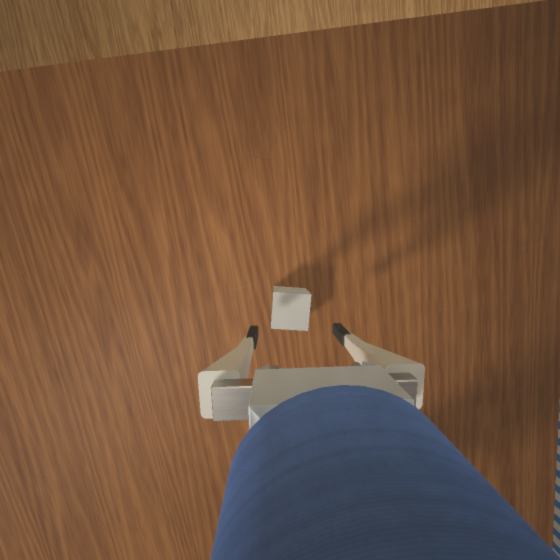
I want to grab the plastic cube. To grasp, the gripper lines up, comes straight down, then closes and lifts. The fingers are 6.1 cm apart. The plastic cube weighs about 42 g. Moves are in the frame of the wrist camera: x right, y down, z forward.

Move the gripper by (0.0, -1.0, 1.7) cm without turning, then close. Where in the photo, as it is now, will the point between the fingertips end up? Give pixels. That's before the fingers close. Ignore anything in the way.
(293, 313)

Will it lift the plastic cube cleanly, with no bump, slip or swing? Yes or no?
No

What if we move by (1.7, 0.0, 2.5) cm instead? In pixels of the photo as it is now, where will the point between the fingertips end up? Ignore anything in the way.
(310, 322)

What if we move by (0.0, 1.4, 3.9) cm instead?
(292, 333)
